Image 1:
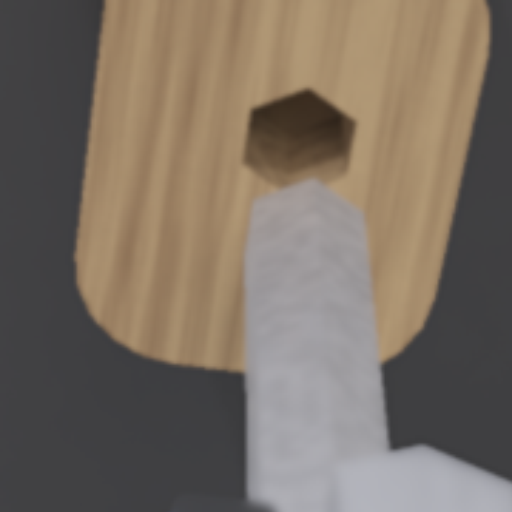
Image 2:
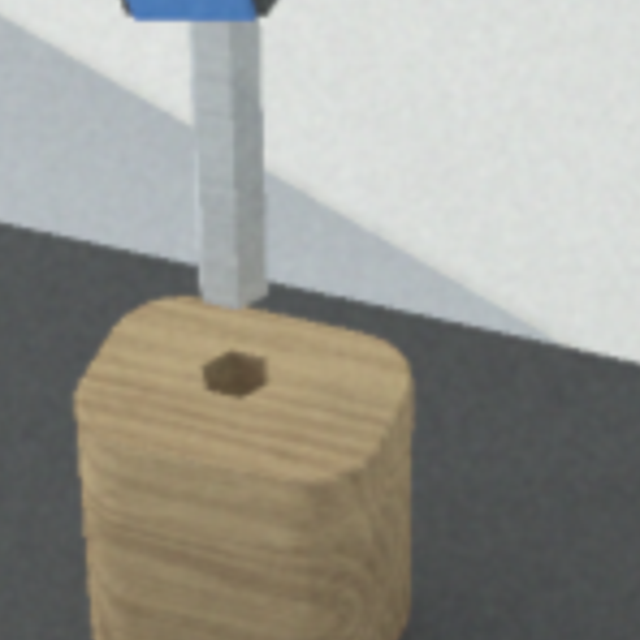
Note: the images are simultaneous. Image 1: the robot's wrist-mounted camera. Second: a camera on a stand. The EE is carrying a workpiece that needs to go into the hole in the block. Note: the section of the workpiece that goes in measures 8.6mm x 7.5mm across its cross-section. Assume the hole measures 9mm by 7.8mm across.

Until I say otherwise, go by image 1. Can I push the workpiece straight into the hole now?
Yes. It's lined up and straight, so guide it straight in.
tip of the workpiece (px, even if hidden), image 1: [303, 230]
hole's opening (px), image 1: [299, 143]
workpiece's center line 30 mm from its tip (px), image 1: [318, 483]
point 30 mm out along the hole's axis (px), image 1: [310, 360]
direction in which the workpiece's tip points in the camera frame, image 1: [0.04, -0.54, 0.84]
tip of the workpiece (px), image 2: [233, 289]
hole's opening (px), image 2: [236, 374]
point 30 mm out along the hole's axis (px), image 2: [229, 178]
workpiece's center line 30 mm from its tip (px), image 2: [226, 86]
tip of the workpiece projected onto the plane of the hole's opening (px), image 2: [236, 374]
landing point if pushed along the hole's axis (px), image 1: [299, 142]
